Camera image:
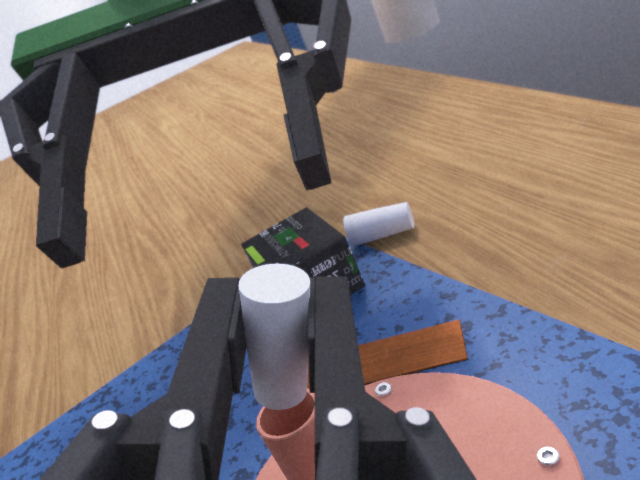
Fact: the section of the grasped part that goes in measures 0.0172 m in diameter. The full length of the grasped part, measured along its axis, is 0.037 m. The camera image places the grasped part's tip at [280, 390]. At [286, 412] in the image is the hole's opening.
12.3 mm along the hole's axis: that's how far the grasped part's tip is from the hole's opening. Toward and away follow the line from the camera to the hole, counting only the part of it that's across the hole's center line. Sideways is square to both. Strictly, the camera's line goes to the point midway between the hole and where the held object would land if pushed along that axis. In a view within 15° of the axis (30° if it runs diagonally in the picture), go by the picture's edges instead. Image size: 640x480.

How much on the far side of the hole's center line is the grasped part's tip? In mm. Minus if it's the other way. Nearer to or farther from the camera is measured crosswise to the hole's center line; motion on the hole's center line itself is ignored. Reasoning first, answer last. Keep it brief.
Leading end at [280, 390], hole at [286, 412]
Gap along the axis ≈ 12.3 mm
Pushed straight in, it lands at [296, 419]
Its miss has a component of 11.8 px closer to the camera
Scale that way ≈ 2.22 px/mm
Offset = 11.8 / 2.22 = 5.3 mm
=> -5.3
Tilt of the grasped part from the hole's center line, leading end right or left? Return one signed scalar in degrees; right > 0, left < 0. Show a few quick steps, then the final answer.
Leading end at [280, 390]
30 mm back along its center line: [275, 304]
If it were straight, that would be at [236, 310]
The difference has a component of 37.4 px right
At about 3.85 px/mm, that's 37.4 / 3.85 = 9.7 mm
Its back end leans asin(9.7 / 30) = 19° that way, so its leading end points left
=> -19
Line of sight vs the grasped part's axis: 47°
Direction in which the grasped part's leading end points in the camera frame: [0.01, 0.87, 0.50]
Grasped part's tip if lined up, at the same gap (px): [270, 383]
